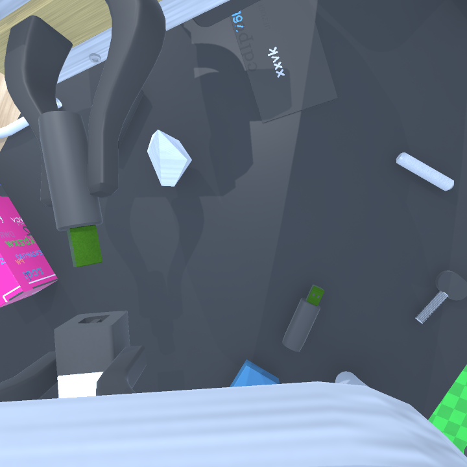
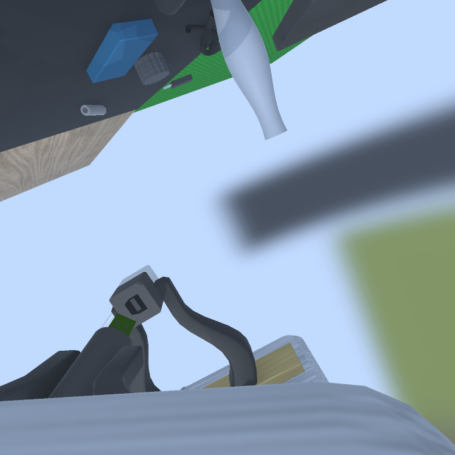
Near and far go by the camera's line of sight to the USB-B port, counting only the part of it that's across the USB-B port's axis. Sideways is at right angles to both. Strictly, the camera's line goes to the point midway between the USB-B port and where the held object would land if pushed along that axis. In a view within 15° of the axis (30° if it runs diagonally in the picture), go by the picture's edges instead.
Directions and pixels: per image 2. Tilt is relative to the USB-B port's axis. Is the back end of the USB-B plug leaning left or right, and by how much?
Left, 3°
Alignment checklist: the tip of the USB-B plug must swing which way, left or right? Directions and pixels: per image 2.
left
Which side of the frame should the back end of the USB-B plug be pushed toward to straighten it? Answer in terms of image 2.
Right
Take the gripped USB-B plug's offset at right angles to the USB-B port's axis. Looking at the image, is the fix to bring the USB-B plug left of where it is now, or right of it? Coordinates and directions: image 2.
The fix is to bring it right.
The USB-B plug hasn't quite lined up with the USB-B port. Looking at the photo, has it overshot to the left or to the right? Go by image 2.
It has overshot to the left.
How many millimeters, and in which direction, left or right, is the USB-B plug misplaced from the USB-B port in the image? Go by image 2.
1 mm, left
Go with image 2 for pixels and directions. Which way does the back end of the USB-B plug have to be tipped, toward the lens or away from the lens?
Toward the lens
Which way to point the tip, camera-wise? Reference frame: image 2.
Away from the camera.
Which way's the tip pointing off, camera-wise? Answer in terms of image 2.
Toward the camera.
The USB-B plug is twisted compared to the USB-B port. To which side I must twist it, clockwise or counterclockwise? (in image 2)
Clockwise
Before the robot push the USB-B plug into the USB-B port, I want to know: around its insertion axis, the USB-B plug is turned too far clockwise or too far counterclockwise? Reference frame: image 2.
Too far counterclockwise
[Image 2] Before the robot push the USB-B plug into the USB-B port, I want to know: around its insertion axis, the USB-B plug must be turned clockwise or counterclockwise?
Clockwise
